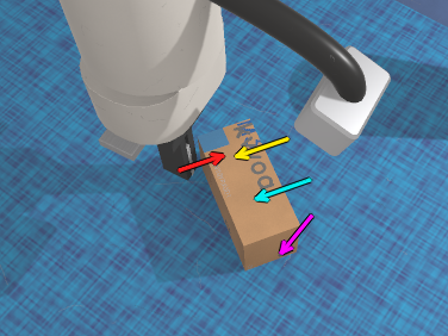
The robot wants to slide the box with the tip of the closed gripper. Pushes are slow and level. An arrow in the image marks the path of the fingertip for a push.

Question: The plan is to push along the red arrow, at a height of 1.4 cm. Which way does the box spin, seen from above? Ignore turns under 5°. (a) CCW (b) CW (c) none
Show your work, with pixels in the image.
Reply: The push goes from (179, 170) to (222, 155).
In the image, it goes mostly right.
The center of mass is at (247, 195).
The push's line passes above the center of mass.
Pushing right, above the center of mass, turns it clockwise.
Answer: b
